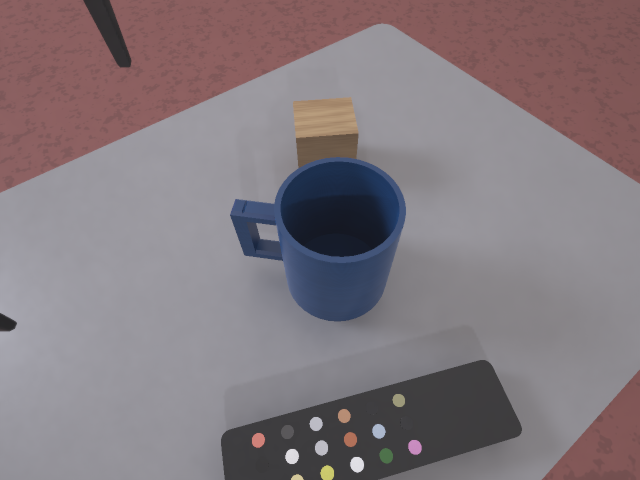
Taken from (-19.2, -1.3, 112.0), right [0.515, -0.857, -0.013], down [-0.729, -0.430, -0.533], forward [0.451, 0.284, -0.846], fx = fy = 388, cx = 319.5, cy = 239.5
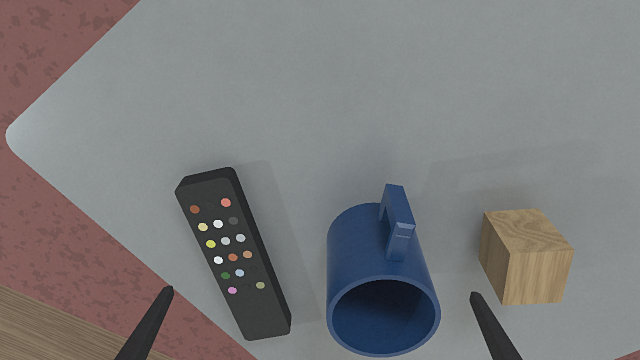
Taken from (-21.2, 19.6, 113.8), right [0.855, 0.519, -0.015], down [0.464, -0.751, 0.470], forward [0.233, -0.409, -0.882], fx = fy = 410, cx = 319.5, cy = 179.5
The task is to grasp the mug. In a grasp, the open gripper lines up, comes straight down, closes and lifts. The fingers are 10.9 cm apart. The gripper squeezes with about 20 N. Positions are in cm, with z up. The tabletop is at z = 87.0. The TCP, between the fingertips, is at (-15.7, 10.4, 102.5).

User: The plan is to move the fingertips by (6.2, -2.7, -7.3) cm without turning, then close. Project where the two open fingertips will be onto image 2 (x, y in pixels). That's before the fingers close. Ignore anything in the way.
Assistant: (295, 273) and (481, 277)

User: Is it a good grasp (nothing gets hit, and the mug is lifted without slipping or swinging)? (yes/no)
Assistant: no

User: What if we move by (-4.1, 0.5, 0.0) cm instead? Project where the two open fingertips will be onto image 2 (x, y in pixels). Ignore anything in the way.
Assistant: (66, 233) and (386, 239)

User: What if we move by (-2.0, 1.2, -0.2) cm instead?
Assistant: (134, 240) and (447, 246)
